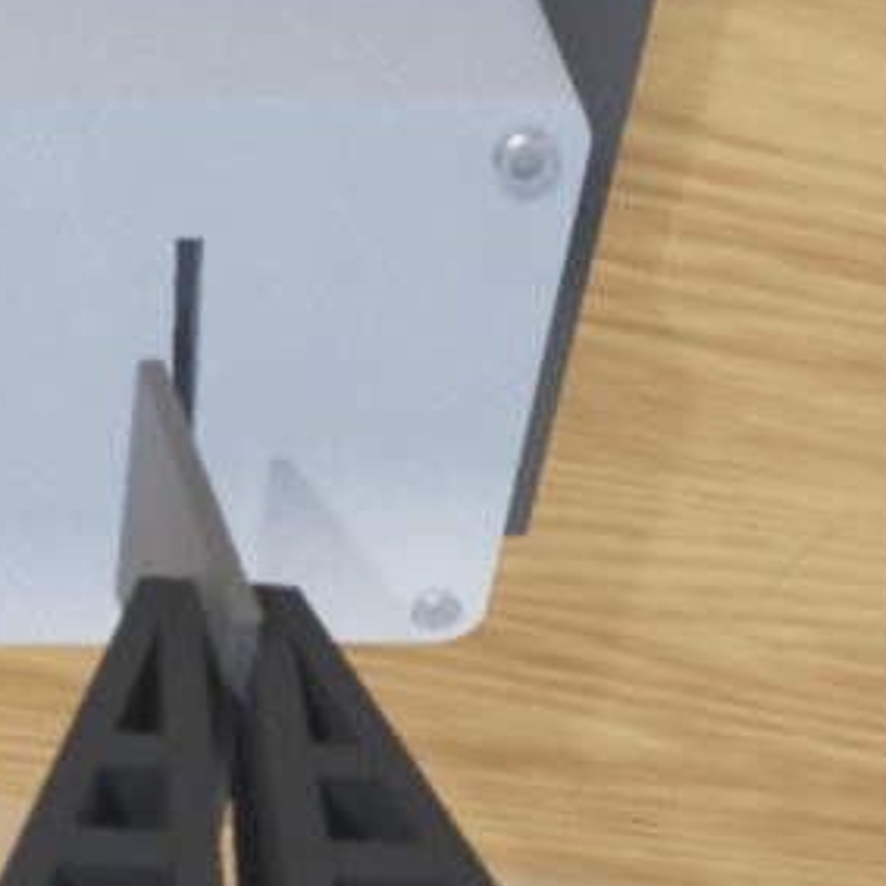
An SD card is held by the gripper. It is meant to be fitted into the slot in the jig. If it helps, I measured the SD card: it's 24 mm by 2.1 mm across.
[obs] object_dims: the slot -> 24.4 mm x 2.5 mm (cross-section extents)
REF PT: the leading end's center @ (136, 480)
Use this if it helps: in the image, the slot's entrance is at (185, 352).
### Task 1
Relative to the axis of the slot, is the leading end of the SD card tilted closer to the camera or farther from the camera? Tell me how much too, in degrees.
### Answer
farther, 3 degrees

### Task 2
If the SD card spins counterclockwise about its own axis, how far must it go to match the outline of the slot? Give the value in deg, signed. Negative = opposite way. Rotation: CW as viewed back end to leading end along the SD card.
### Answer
+5

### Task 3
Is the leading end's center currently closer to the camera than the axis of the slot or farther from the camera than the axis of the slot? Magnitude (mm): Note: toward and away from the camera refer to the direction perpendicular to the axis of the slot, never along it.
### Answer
closer, 2.0 mm

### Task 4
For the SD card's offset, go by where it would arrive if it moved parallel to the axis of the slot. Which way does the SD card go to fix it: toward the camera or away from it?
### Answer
Away from the camera, 2.0 mm.

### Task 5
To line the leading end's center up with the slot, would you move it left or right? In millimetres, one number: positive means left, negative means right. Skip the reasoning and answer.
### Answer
-4.8

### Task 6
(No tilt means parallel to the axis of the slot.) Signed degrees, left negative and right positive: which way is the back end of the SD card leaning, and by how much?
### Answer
+11°

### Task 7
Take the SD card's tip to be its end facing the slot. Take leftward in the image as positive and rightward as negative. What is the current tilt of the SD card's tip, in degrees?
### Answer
11°
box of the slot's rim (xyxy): [169, 238, 203, 454]
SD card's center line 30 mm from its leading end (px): (219, 727)
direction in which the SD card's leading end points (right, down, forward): [-0.19, -0.68, 0.71]
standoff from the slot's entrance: 20.6 mm
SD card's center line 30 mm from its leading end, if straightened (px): (143, 749)
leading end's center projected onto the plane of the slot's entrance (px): (133, 337)
